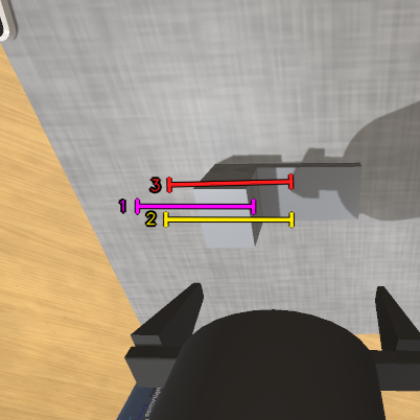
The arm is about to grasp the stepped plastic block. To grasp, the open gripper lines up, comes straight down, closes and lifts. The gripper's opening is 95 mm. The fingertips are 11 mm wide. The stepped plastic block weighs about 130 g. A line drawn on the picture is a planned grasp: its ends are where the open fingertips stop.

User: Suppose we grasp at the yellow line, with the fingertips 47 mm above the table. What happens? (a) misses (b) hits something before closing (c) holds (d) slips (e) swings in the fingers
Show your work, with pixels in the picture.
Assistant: Open fingertips: (165, 219) and (291, 219)
Way in: clear.
The fingers overlap it by 5 mm from their tips.
Width at the pads: 36 mm
Once gripped, the pads press on it head-on.
Weight: about 130 g
Center of mass: (258, 200), 19 mm horizontally from the middle of where it's gripped
The pads can hold that.
Answer: c
